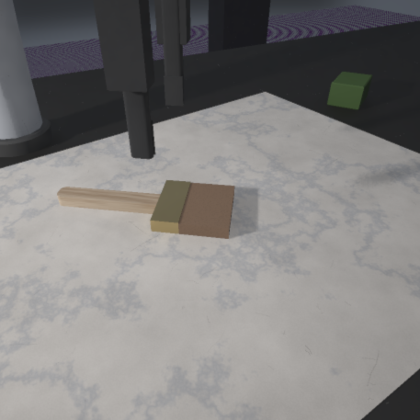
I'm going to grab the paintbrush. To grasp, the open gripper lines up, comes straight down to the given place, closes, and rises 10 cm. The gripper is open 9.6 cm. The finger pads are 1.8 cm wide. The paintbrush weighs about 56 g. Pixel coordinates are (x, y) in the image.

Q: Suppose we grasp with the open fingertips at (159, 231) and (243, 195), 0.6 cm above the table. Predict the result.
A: A finger hits the paintbrush on the way in.
